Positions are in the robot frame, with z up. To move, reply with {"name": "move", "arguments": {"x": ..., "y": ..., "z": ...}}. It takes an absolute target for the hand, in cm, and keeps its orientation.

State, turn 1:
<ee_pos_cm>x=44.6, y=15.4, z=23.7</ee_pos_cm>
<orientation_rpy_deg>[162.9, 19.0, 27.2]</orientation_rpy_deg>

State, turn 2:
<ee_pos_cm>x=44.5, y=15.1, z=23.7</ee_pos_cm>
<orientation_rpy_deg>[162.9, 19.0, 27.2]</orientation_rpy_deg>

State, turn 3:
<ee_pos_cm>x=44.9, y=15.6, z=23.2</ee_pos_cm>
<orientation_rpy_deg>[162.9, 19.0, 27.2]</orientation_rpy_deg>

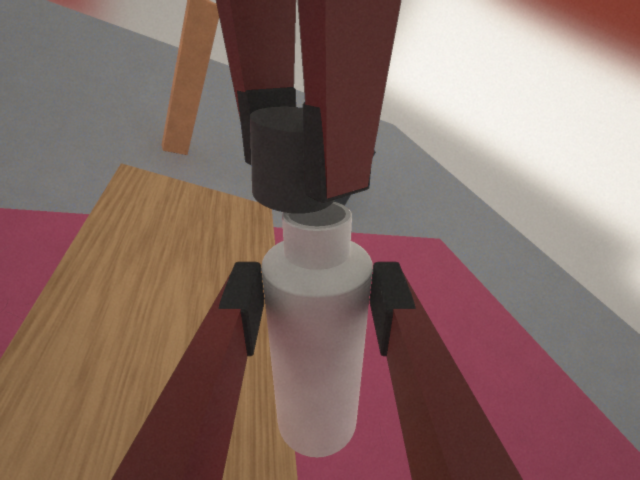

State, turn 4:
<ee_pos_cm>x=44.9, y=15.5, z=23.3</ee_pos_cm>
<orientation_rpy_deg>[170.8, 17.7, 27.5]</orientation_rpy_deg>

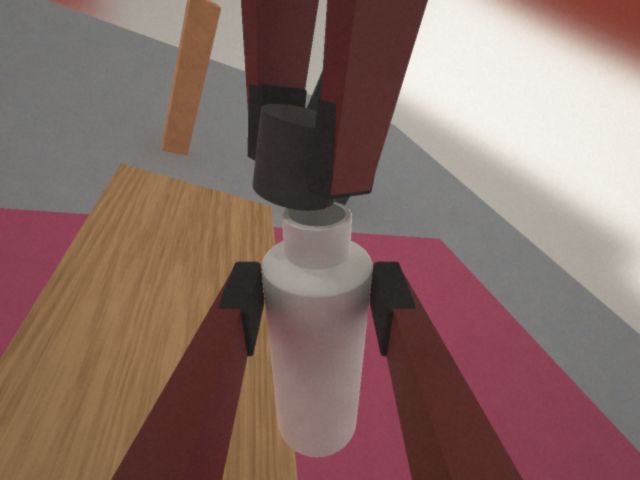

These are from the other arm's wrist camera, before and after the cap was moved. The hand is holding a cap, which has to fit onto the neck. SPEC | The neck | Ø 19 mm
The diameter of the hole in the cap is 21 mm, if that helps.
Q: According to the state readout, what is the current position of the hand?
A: x=44.9, y=15.5, z=23.3
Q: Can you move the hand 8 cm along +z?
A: {"name": "move", "arguments": {"x": 44.9, "y": 15.5, "z": 31.3}}
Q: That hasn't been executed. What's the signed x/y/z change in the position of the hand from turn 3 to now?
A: x=0.0, y=-0.1, z=0.1
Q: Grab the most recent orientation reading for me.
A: [170.8, 17.7, 27.5]
